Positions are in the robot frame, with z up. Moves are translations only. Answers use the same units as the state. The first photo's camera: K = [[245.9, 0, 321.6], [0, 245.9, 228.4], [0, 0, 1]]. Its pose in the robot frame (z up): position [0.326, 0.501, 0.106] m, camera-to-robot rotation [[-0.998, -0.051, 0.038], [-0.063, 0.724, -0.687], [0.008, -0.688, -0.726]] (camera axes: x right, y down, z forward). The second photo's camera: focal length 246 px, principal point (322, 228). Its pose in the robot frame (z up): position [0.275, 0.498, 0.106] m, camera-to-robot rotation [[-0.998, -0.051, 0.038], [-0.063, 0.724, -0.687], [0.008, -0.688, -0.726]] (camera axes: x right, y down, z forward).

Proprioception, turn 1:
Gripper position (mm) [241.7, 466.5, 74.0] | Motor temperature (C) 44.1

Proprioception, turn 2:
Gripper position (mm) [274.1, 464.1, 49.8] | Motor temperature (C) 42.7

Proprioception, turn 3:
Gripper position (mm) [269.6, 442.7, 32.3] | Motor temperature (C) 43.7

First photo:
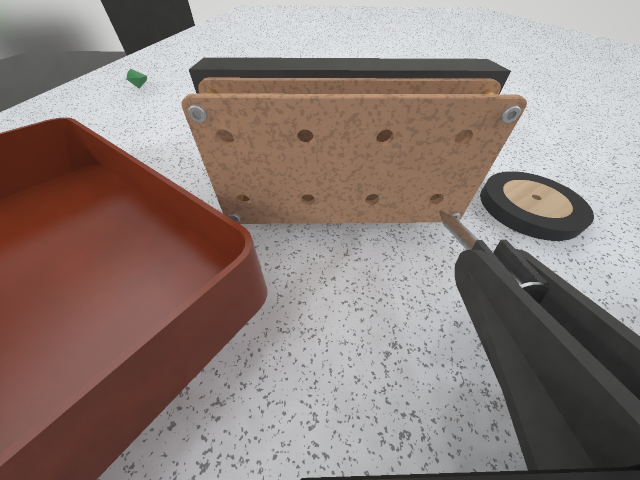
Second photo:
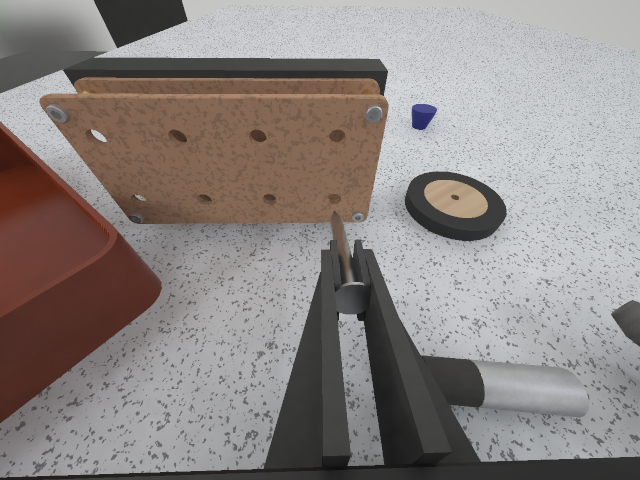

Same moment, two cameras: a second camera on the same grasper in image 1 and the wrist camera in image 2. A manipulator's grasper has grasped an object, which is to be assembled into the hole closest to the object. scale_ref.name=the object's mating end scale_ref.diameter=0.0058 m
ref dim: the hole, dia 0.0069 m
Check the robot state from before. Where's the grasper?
[269.6, 442.7, 32.3]

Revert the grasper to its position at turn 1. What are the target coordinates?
[241.7, 466.5, 74.0]

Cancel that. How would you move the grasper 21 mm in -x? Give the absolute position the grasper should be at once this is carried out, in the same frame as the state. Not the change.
[248.6, 442.7, 32.3]

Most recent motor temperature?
43.7 C

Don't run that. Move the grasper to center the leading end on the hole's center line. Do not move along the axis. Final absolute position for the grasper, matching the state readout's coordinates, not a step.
[269.5, 442.7, 34.0]
